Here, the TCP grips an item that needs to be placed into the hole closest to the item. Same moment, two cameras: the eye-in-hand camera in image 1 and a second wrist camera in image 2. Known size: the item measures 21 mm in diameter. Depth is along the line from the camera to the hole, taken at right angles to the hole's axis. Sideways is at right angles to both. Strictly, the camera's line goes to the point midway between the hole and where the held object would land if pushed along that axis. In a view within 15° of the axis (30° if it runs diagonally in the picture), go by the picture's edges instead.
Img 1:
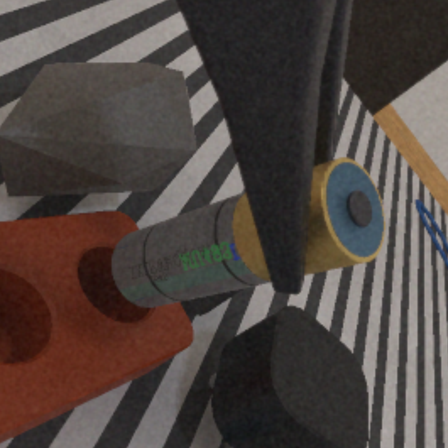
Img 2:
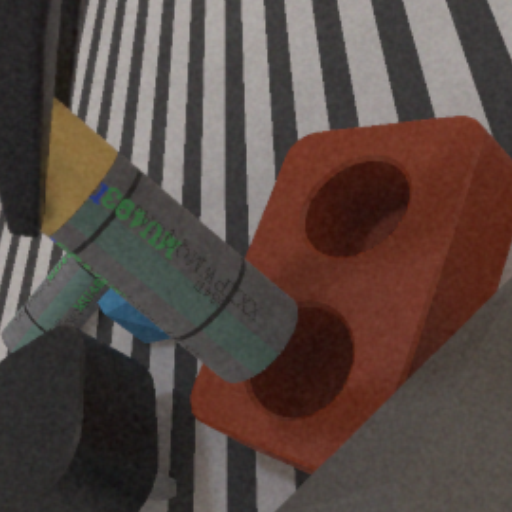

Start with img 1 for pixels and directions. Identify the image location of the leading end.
[145, 269]
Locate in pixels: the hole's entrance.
[119, 282]
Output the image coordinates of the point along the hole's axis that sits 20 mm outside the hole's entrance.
[165, 247]
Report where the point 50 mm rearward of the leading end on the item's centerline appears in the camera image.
[281, 230]
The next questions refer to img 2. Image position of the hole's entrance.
[295, 358]
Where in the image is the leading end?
[257, 339]
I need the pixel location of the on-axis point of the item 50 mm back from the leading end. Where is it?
[64, 179]
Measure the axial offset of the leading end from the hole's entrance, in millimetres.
10 mm
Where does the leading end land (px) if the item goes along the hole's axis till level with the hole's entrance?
[288, 359]
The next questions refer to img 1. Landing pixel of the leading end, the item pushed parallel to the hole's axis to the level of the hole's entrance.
[122, 286]
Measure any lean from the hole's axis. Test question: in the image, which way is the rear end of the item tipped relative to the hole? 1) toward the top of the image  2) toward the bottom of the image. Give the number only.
2
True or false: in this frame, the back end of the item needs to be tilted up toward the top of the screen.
True
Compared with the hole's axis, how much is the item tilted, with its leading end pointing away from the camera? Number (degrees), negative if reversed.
16
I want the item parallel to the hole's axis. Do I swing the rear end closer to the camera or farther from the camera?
Farther
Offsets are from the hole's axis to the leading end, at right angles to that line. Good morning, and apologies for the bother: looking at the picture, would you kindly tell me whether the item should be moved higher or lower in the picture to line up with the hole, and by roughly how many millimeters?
Higher, by 2 mm
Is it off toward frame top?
No
